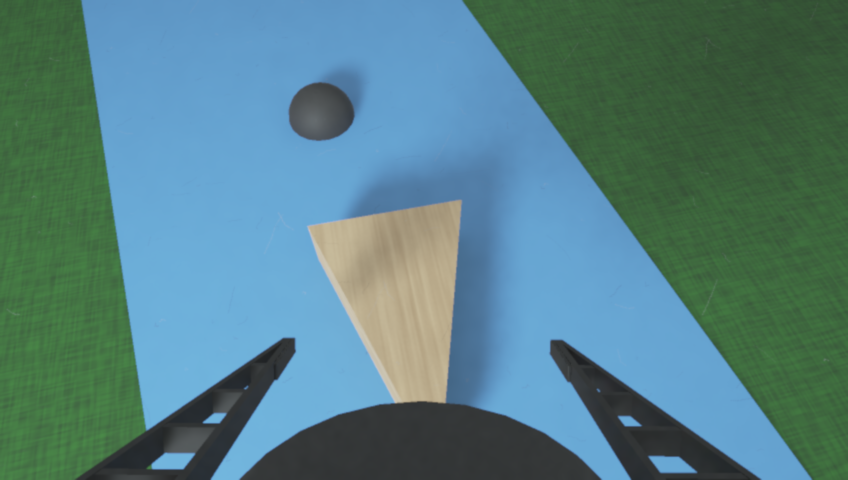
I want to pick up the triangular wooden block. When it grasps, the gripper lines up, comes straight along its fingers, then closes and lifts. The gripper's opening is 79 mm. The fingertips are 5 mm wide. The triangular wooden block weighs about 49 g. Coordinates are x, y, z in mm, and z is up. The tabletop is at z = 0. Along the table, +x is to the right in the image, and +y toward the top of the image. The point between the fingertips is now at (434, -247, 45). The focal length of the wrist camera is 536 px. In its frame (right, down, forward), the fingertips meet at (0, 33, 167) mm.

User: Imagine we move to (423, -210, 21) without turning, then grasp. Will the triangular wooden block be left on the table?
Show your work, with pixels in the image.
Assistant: Open fingertips: (292, 274) and (498, 276)
Their height above the table: 21 mm
Way in: clear.
The fingers overlap it by 10 mm from their tips.
Width at the pads: 47 mm
Once gripped, the pads press on it about 20° from head-on.
Weight: about 49 g
Center of mass: (401, 299)
The pads can hold that.
Answer: No.

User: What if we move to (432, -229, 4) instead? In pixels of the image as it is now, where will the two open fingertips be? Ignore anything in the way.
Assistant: (318, 338) and (519, 339)
